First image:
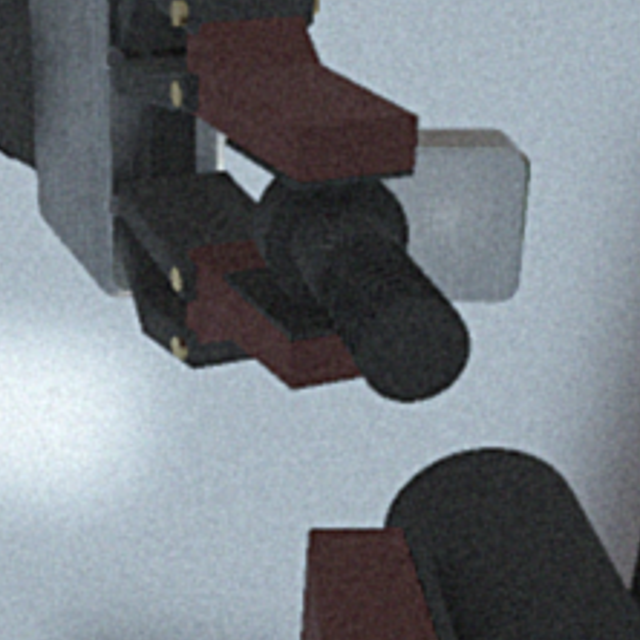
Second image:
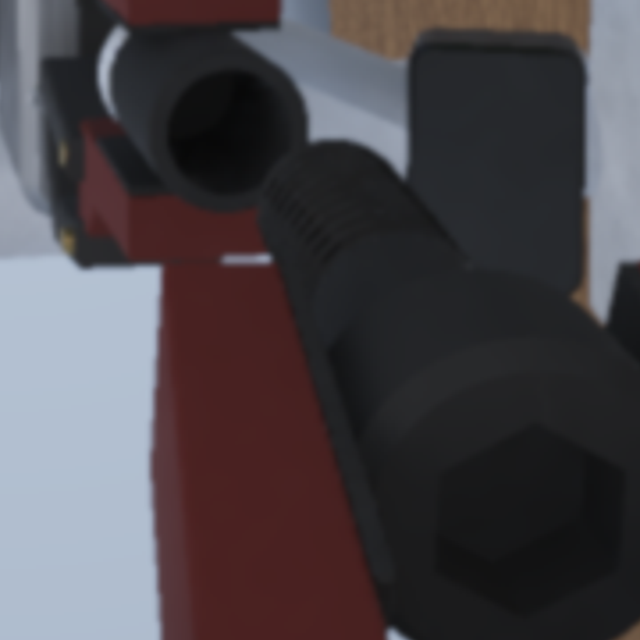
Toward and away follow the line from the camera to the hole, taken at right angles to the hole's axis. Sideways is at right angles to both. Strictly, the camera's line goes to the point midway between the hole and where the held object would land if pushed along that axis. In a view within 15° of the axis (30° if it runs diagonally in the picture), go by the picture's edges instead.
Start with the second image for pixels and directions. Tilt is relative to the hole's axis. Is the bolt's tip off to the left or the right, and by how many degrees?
The right, 4°

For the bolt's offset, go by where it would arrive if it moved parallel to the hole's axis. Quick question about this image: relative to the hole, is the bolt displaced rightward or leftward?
It's displaced rightward.

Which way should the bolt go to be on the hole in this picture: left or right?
left

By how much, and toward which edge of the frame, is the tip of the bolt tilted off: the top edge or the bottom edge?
5° toward the top edge

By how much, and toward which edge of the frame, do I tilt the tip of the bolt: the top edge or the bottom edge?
5° toward the bottom edge
